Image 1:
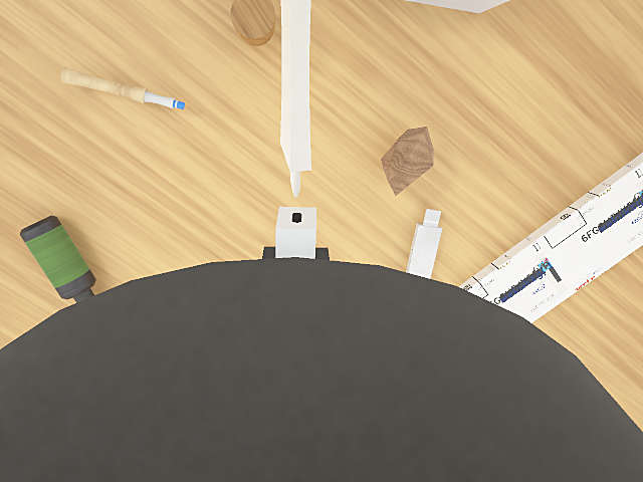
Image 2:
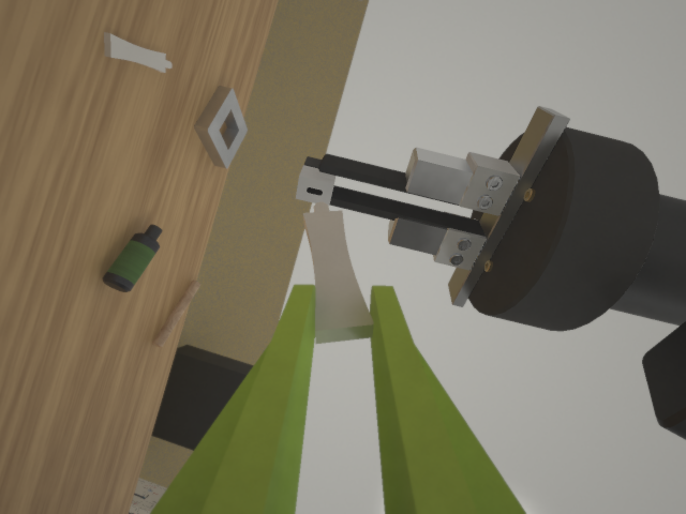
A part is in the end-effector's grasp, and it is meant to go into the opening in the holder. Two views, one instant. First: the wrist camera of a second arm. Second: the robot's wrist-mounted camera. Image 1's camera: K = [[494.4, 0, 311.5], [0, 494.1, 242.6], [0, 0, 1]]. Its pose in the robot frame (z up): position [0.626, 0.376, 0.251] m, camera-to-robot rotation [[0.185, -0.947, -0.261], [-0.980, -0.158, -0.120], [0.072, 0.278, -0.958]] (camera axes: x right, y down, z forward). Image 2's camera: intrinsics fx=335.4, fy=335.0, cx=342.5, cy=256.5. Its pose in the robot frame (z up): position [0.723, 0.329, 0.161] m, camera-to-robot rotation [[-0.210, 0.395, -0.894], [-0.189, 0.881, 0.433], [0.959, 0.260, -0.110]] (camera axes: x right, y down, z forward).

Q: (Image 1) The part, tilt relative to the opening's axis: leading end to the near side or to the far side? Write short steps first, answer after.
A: If it were straight, the part would be seen about 68° from end-on
It's seen about 57° from end-on
Its rear end leans 68 - 57 = 11° to the near side, so its leading end points to the far side
Answer: Far side
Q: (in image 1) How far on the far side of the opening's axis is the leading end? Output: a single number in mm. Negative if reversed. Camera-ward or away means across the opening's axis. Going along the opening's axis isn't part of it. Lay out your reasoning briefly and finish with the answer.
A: Image 1: leading end at (295, 194), opening at (296, 217)
Image 2: leading end at (320, 203), opening at (314, 191)
Let g be the gap along the axis, d the offset away from image 1's camera, and s the offset to the right in image 1
s ≈ -0.5 mm
In image 1 it looks 5.6 mm out along the axis: 0.91 g + 0.41 d = 5.6
In image 2 it looks 3.2 mm across the axis (right is positive): -0.99 d - 0.11 s = 3.2
Solving: g = 7.6 mm, d = -3.2 mm
Answer: -3.2
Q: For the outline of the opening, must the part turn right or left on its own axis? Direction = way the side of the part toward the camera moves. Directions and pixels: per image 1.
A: Left
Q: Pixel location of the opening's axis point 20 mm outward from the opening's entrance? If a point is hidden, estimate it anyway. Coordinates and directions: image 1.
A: (298, 139)
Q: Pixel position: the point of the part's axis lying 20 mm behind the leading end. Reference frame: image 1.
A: (295, 115)
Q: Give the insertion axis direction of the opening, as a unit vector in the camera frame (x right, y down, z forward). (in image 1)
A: [-0.03, 0.89, 0.46]
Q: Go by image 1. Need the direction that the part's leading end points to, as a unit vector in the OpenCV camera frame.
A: [-0.02, 0.78, 0.63]
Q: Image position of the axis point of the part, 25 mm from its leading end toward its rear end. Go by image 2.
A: (327, 242)
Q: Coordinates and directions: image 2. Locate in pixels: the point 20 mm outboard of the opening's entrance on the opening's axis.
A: (307, 216)
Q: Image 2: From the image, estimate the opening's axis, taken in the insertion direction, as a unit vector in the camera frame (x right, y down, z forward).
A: [0.05, -0.58, 0.81]
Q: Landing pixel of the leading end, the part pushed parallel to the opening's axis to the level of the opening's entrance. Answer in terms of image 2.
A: (322, 194)
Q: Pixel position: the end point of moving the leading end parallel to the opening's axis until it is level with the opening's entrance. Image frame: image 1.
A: (294, 222)
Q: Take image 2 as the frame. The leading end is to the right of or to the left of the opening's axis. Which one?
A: Right
